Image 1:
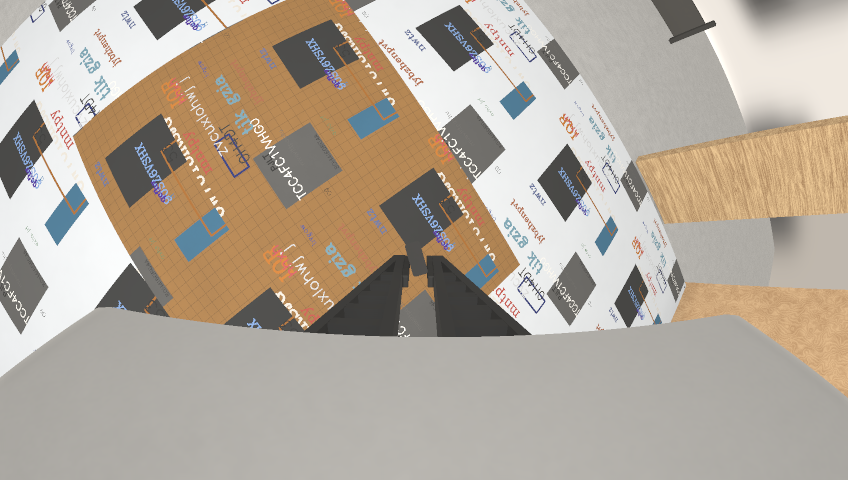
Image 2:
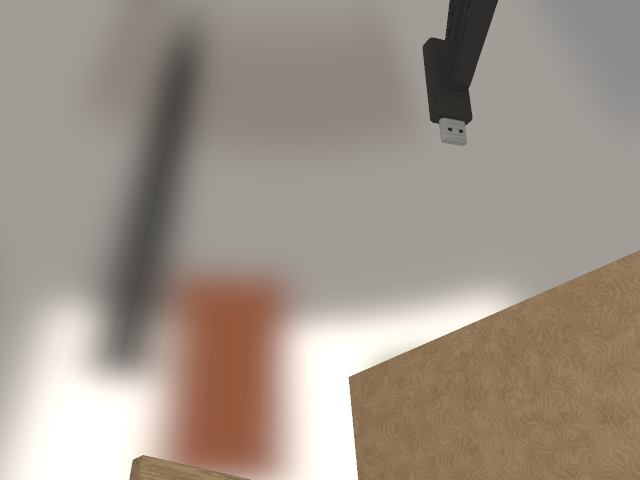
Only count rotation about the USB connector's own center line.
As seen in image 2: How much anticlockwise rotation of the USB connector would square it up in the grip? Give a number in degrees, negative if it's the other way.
16.6
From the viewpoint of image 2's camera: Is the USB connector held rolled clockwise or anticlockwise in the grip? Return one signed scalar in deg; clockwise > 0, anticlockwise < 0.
16.6
